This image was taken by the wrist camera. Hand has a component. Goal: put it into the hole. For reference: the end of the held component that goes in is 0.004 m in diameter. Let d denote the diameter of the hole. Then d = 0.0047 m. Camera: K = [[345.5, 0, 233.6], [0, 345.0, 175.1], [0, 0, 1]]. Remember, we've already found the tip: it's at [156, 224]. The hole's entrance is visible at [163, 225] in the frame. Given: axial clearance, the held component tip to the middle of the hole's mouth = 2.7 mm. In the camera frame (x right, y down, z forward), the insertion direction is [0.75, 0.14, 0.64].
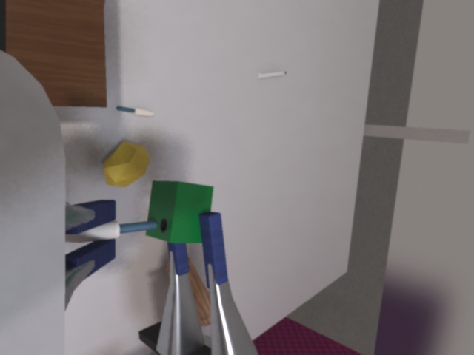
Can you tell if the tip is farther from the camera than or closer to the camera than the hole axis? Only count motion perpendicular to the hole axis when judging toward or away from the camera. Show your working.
Tip at [156, 224], hole at [163, 225]
Gap along the axis ≈ 2.7 mm
Pushed straight in, it lands at [161, 224]
Its miss has a component of 2.3 px farther from the camera
Scale that way ≈ 1.11 px/mm
Offset = 2.3 / 1.11 = 2.1 mm
So: farther
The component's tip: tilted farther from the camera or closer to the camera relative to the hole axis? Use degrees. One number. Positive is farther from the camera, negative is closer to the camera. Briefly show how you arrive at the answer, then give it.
Tip at [156, 224]
30 mm back along its center line: [86, 232]
If it were straight, that would be at [88, 220]
The difference has a component of 1.1 px farther from the camera
At about 0.86 px/mm, that's 1.1 / 0.86 = 1.3 mm
Its tail end leans asin(1.3 / 30) = 2° that way, so its tip points closer to the camera
So: -2
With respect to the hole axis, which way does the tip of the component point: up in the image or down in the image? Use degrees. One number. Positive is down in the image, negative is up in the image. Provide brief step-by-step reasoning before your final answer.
Tip at [156, 224]
30 mm back along its center line: [86, 232]
If it were straight, that would be at [88, 220]
The difference has a component of 12.0 px down in the image
At about 2.56 px/mm, that's 12.0 / 2.56 = 4.7 mm
Its tail end leans asin(4.7 / 30) = 9° that way, so its tip points up in the image
So: -9
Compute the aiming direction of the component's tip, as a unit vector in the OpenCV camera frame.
[0.78, -0.02, 0.63]
